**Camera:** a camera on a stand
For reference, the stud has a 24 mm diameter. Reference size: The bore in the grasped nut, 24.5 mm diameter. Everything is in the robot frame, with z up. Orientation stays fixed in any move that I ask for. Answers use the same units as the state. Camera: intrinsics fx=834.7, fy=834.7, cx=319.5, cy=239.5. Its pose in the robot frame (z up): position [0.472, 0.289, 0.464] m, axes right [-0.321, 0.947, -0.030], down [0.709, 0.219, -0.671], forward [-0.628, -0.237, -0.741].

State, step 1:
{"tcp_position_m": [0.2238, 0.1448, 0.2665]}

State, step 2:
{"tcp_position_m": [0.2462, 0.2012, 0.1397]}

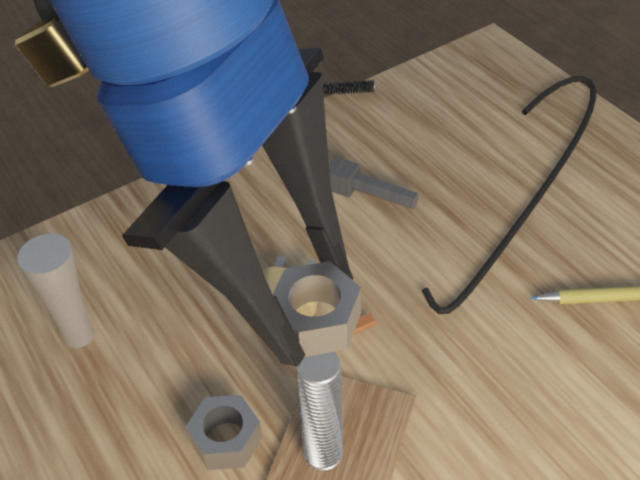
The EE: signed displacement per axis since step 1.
[0.0224, 0.0564, -0.1268]
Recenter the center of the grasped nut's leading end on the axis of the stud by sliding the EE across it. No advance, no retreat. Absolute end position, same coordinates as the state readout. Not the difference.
[0.2462, 0.2011, 0.1397]
